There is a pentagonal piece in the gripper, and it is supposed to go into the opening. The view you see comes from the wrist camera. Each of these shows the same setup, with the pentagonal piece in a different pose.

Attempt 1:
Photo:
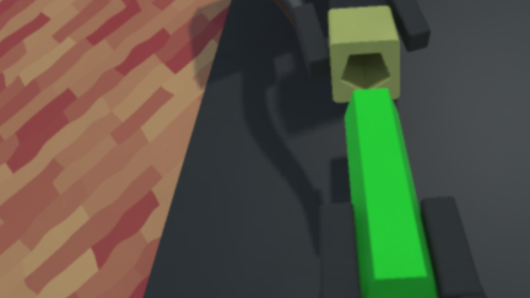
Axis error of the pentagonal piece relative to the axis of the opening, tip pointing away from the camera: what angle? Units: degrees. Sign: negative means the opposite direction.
0.0
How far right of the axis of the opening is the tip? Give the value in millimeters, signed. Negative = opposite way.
0.0
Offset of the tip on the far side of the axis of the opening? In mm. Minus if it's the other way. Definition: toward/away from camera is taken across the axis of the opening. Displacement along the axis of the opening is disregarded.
0.0

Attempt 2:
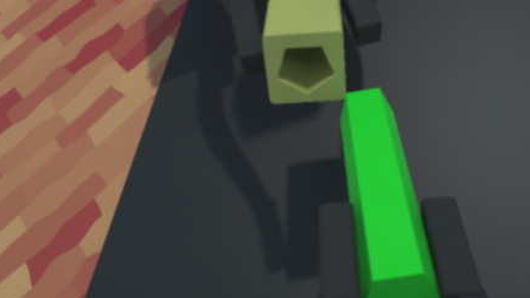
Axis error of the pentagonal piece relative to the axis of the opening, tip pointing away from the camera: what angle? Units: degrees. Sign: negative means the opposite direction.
0.5
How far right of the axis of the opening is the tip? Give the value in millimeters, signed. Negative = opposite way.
18.4
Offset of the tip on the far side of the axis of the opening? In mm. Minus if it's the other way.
16.9

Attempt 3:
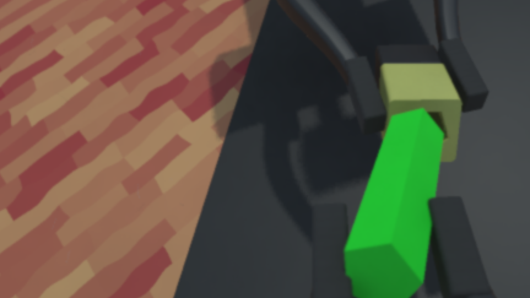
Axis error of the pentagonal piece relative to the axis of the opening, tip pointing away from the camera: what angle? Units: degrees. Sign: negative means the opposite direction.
11.7
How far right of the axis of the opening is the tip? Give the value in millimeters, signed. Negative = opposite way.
-2.6
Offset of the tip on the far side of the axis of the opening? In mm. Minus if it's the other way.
-6.2

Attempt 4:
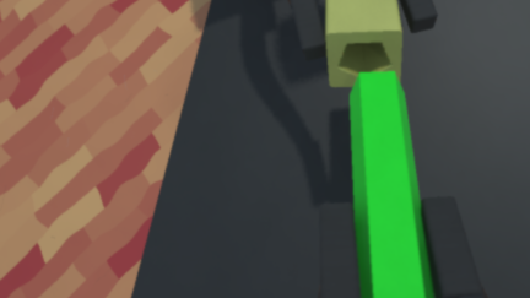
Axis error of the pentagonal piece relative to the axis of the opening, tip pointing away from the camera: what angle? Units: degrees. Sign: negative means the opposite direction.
0.0
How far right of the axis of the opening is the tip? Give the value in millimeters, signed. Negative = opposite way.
3.3
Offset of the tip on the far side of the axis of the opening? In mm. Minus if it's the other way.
0.9

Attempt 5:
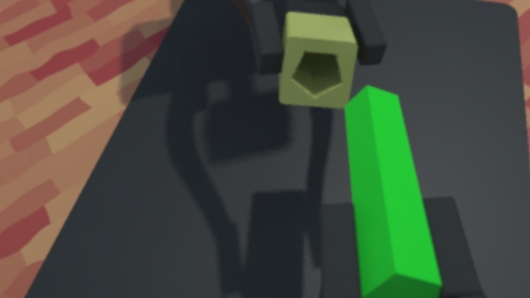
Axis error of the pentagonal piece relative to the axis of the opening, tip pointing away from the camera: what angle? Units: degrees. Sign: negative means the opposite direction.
-8.1
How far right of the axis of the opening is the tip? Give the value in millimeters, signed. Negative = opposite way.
15.1
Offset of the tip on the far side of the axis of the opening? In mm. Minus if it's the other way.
9.2

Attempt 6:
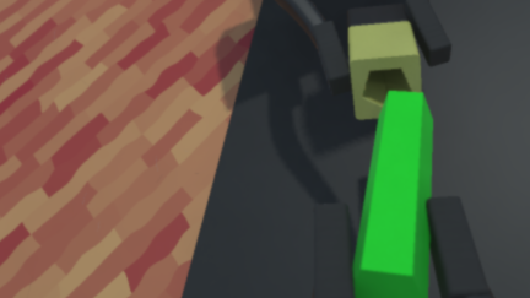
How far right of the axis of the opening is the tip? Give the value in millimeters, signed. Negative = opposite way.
5.0
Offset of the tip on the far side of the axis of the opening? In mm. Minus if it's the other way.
-2.4
